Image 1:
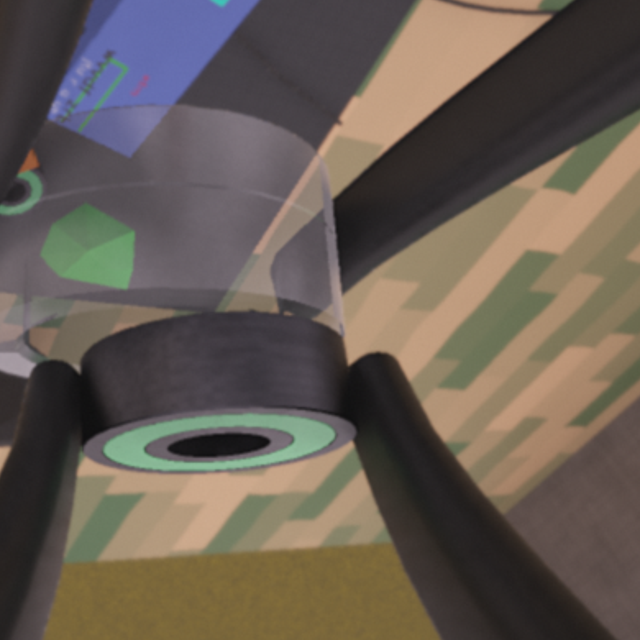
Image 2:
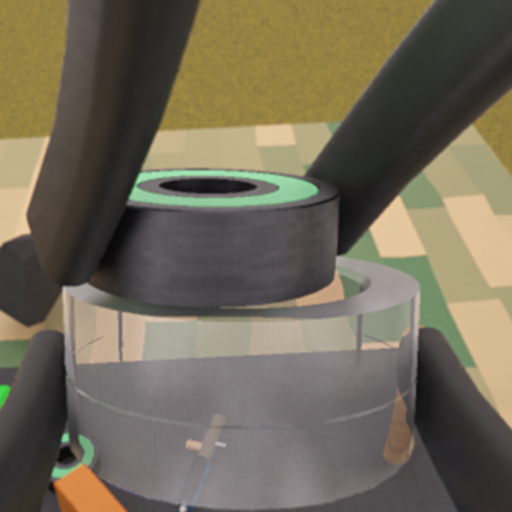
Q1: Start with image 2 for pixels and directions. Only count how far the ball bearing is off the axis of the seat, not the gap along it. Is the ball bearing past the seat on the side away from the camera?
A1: No
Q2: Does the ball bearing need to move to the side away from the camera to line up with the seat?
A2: Yes
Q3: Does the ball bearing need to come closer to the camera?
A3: No.
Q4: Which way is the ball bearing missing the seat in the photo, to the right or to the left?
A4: It's missing it to the left.
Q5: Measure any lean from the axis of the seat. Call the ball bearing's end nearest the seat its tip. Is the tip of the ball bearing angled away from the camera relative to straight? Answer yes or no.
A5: yes
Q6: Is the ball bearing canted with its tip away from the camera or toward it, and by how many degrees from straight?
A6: Tip away from the camera, 5°
